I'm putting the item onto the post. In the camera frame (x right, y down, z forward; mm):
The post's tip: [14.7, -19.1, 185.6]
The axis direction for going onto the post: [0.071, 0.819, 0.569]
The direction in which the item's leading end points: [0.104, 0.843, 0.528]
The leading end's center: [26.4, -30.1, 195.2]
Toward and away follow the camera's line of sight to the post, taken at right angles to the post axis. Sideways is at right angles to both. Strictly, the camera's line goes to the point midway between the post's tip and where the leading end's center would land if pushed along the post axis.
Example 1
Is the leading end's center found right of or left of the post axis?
Right

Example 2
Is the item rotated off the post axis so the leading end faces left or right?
Right

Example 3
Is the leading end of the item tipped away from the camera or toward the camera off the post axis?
Toward

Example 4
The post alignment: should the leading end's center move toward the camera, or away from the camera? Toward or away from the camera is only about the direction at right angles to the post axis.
Toward
